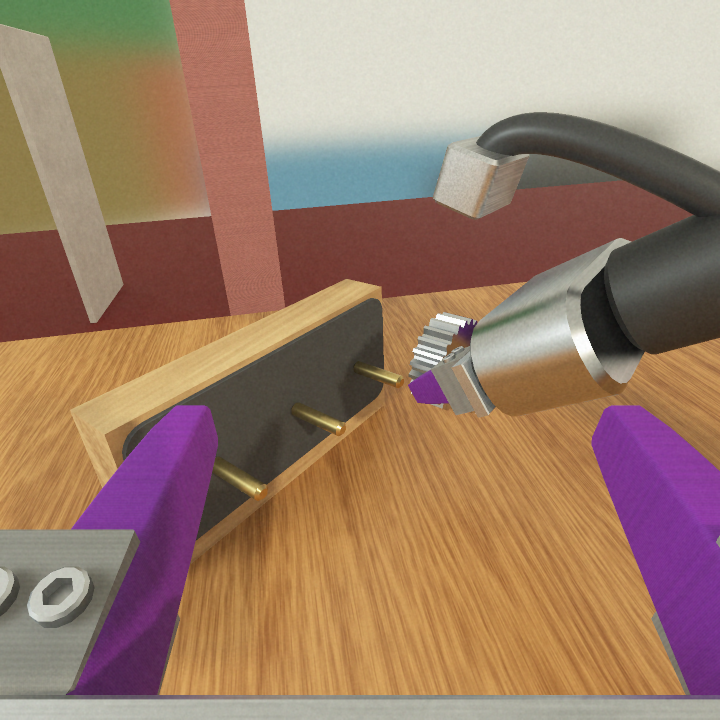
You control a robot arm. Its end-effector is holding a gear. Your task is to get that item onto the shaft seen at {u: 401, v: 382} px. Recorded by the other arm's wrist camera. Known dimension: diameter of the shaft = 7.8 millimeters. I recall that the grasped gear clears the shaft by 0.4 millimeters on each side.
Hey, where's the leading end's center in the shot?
(434, 357)
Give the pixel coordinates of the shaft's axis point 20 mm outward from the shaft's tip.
(431, 393)
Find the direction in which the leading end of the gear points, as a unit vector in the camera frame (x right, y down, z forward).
[-0.78, -0.27, 0.56]
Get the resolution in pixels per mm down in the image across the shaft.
1.7
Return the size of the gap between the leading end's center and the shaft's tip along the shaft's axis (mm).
20 mm
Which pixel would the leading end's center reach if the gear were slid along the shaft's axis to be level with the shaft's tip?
(402, 347)
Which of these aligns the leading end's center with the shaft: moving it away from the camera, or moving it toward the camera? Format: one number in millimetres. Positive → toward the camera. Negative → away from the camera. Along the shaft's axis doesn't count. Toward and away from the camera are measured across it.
-13
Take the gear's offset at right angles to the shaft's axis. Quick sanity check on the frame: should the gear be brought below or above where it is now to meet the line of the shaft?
Below
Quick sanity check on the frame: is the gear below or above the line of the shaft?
Above
